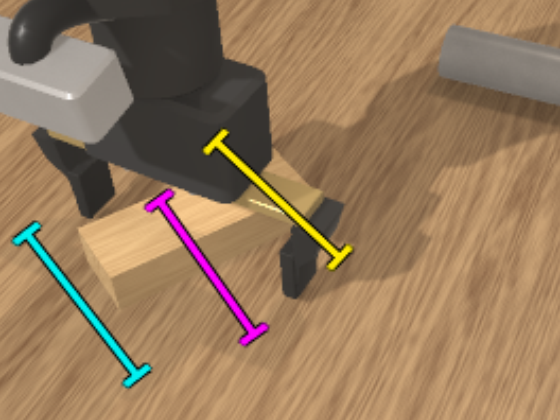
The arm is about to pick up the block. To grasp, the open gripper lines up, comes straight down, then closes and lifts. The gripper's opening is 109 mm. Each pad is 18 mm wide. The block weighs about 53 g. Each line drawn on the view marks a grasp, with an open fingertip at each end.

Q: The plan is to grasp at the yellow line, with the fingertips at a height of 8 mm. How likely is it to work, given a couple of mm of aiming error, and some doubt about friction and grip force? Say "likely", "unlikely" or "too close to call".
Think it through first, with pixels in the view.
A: Open fingertips: (215, 141) and (339, 257)
Way in: clear.
The fingers overlap it by 14 mm from their tips.
Width at the pads: 38 mm
Once gripped, the pads press on it head-on.
Weight: about 53 g
Center of mass: (199, 224), 42 mm horizontally from the middle of where it's gripped
The pads can hold that.
Answer: likely
